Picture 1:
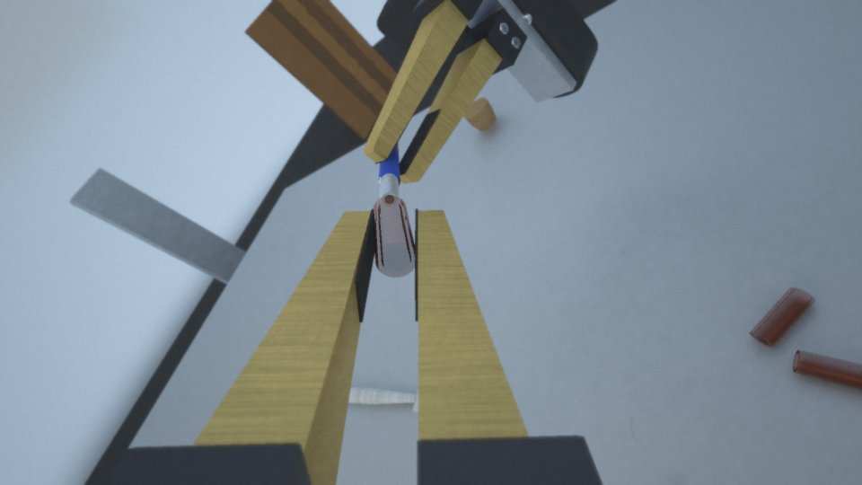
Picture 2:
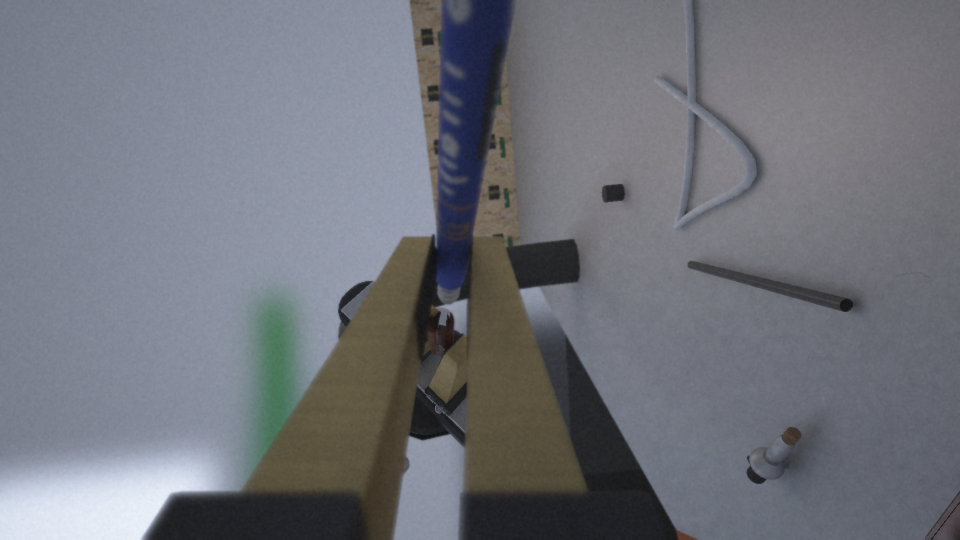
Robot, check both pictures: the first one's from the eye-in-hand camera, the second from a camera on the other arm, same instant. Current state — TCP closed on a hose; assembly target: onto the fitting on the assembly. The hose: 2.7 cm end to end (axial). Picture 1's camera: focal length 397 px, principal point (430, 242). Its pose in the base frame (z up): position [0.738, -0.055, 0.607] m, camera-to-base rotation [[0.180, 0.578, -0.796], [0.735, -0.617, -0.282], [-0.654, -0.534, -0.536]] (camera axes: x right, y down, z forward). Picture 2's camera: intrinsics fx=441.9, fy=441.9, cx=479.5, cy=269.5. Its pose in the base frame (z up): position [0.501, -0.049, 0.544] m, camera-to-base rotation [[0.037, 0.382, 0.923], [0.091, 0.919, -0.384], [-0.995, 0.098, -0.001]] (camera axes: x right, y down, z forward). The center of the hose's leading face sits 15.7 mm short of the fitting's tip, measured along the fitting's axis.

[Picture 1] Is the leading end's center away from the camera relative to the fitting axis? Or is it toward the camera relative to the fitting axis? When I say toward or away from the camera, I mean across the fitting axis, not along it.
Toward

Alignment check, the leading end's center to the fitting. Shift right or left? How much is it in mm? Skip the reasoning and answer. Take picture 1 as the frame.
0 mm

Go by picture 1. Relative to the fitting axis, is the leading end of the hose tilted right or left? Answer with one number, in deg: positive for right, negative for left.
-3

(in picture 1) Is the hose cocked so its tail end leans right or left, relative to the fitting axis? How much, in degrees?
Right, 3°

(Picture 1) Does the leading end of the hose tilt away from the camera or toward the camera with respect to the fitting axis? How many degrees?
0°
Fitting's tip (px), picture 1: (389, 199)
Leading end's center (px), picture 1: (389, 210)
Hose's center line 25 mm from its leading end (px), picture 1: (395, 256)
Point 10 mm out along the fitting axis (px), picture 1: (389, 212)
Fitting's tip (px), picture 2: (448, 296)
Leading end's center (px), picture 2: (439, 320)
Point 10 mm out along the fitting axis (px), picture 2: (447, 307)
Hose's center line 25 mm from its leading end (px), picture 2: (441, 342)
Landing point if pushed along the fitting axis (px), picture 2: (440, 305)
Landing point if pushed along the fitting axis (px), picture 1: (389, 189)
